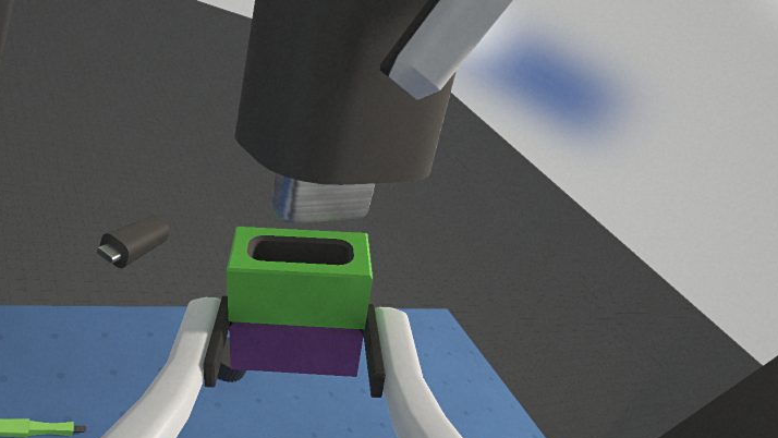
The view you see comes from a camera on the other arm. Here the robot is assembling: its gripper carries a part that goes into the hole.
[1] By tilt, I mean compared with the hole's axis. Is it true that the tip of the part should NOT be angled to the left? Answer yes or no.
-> yes
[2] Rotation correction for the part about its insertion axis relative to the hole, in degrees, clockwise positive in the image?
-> +27.9
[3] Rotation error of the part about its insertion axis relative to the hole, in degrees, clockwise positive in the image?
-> -27.9
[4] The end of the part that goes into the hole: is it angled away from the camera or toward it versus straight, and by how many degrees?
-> Toward the camera, 6.3°
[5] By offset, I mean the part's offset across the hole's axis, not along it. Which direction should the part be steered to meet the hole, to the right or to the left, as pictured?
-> It should be steered to the left.
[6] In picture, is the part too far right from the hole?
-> Yes
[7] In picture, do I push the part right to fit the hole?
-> No
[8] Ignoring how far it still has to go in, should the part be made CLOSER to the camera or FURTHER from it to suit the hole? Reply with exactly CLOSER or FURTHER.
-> CLOSER
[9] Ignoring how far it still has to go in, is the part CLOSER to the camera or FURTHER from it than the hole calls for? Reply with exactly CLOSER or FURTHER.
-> FURTHER
